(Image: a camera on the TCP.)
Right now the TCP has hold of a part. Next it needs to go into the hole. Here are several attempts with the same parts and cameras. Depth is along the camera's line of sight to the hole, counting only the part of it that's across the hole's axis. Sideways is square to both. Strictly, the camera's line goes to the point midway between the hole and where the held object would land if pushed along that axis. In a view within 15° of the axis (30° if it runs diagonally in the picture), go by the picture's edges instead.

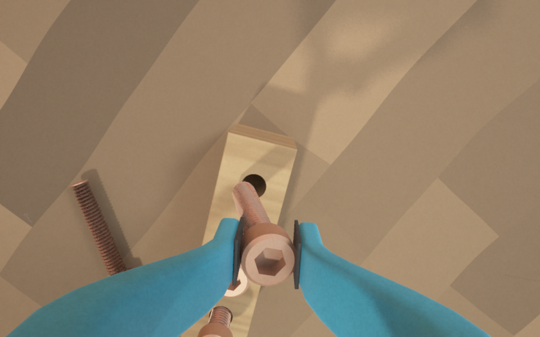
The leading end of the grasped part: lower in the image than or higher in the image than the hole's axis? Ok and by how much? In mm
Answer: 1.1 mm lower

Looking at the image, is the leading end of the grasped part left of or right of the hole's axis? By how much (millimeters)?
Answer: 4.0 mm left

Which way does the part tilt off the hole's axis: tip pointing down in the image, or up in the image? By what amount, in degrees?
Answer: 2° up

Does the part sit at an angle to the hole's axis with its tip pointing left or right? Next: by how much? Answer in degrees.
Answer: 11° left
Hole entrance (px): (253, 186)
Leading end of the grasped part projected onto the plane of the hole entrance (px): (244, 188)
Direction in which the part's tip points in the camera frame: [-0.18, -0.23, 0.96]

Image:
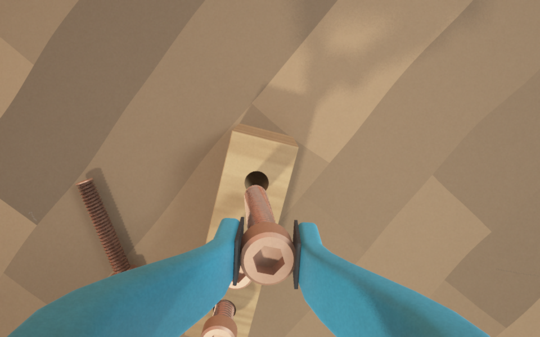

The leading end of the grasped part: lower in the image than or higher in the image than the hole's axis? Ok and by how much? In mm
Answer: 2.9 mm lower

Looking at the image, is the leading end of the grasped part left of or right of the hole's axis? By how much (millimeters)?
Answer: 0.1 mm left

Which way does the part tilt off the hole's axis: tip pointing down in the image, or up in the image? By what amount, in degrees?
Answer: 1° up

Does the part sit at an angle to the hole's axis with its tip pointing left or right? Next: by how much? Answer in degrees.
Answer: 5° left
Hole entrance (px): (256, 182)
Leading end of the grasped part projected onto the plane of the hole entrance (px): (256, 189)
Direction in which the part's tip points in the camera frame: [-0.10, -0.20, 0.97]

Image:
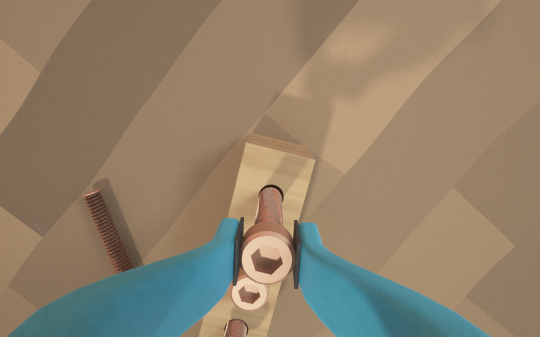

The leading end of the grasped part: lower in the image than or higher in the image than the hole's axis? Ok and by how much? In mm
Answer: 0.0 mm

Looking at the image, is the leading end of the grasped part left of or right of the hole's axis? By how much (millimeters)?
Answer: 0.3 mm left

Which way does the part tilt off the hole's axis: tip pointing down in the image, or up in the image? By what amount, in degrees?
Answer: 0°

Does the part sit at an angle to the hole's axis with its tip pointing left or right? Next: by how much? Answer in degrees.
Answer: 0°
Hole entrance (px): (271, 196)
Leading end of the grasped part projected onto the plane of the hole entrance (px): (270, 196)
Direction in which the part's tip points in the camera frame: [0.01, -0.18, 0.98]

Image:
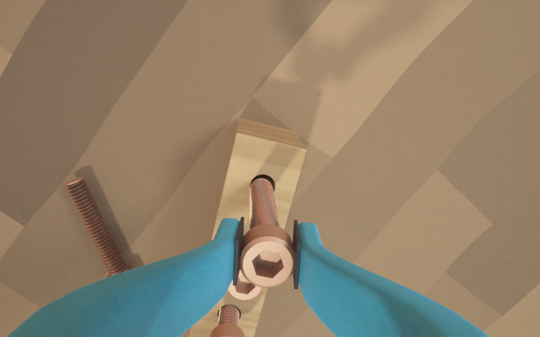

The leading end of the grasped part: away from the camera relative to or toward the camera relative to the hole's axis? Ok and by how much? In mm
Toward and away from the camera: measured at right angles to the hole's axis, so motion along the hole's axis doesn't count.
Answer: 0.1 mm toward

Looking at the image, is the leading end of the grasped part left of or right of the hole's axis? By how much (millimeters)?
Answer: 0.6 mm left

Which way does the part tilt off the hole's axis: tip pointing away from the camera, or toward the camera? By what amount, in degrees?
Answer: 0°

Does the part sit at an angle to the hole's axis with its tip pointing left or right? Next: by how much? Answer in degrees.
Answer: 0°
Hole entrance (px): (262, 186)
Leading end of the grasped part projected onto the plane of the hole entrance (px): (261, 186)
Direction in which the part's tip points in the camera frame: [-0.05, -0.26, 0.96]

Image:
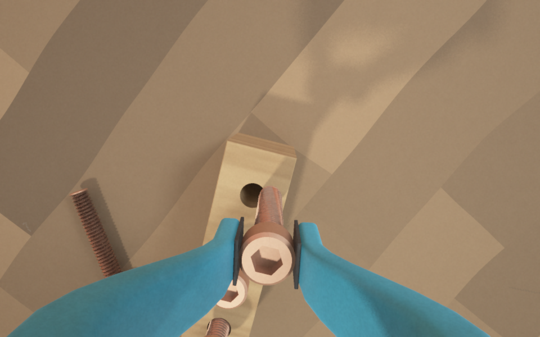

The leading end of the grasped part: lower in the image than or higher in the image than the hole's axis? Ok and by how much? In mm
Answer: 0.2 mm higher

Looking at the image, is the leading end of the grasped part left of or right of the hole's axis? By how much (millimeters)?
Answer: 7.9 mm right

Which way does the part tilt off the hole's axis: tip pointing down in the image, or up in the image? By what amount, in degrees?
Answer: 1° up

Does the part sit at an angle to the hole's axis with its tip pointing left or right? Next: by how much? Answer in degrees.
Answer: 1° left
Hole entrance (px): (252, 195)
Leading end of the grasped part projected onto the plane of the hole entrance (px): (270, 195)
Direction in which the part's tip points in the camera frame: [0.01, -0.20, 0.98]

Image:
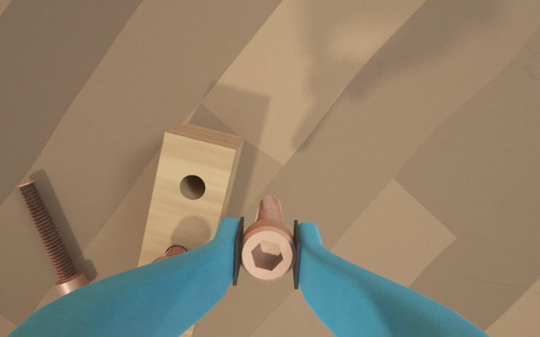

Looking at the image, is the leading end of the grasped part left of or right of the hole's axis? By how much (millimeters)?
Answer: 34.1 mm right

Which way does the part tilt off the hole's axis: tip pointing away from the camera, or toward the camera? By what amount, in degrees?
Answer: 5° away
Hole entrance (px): (192, 187)
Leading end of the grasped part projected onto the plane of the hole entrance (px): (269, 206)
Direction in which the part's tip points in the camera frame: [0.00, -0.11, 0.99]
